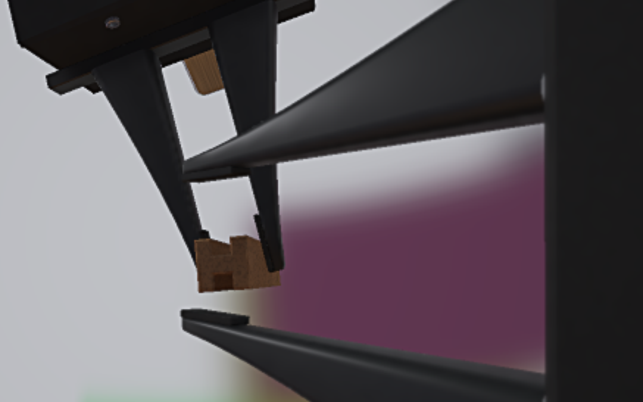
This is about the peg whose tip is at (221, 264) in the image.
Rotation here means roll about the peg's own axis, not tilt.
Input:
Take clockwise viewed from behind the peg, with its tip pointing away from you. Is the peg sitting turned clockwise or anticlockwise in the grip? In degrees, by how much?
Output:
Anticlockwise, 10 degrees

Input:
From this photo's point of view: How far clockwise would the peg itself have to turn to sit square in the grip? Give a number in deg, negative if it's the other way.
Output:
-10

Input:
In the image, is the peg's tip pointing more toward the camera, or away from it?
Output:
Toward

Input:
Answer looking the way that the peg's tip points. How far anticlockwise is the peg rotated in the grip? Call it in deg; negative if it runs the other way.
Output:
10
